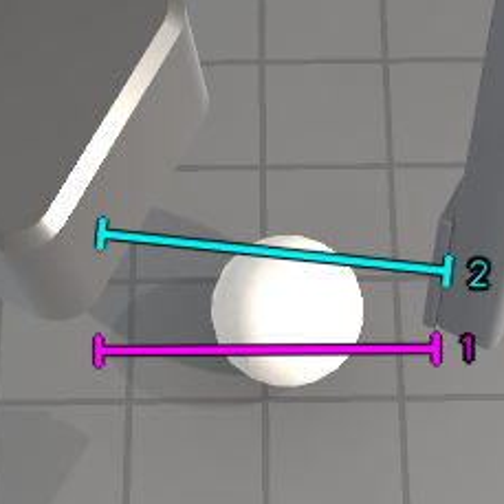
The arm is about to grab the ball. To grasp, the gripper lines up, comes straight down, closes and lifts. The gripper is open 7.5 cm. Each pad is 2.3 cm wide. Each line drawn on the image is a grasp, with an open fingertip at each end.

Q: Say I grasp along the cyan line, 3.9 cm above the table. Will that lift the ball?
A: No
